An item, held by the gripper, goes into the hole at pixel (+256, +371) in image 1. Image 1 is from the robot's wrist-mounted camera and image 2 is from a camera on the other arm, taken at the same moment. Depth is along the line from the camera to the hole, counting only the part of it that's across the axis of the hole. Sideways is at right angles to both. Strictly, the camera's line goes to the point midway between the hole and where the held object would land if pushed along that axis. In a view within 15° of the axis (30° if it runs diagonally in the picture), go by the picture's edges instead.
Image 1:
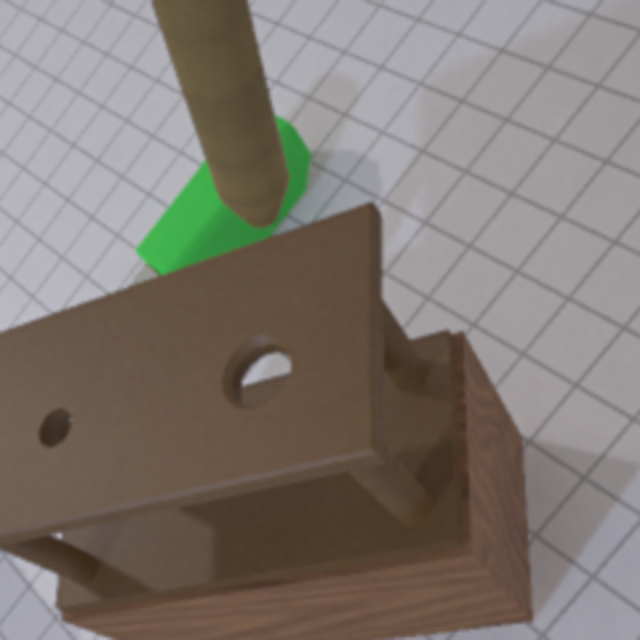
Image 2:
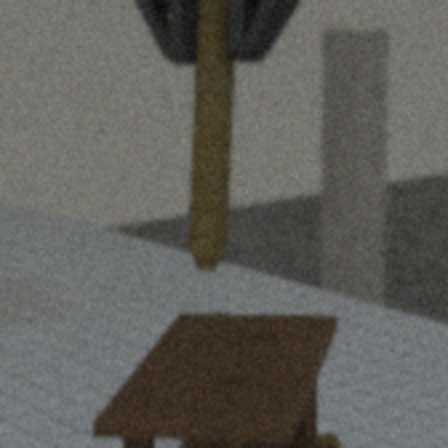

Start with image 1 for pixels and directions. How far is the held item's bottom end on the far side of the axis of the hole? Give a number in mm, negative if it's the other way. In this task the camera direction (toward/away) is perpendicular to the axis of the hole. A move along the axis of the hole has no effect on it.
5
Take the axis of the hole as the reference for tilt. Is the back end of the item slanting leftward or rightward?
It slants rightward.
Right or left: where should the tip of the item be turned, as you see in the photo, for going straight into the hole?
right
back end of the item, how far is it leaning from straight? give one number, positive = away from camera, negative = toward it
-12°
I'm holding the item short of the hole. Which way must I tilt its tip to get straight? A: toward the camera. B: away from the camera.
A
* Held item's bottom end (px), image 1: (261,213)
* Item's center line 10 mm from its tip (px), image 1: (237,131)
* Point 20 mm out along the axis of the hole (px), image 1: (140,256)
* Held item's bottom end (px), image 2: (206,269)
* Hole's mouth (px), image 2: (258,333)
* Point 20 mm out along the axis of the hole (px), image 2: (256,219)
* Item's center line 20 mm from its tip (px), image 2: (211,155)
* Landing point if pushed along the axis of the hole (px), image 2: (208,323)
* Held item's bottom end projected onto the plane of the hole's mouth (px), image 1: (308,274)
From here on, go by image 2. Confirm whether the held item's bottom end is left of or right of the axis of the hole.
Left
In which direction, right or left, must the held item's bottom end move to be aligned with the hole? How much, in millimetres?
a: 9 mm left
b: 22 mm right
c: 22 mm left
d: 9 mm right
d
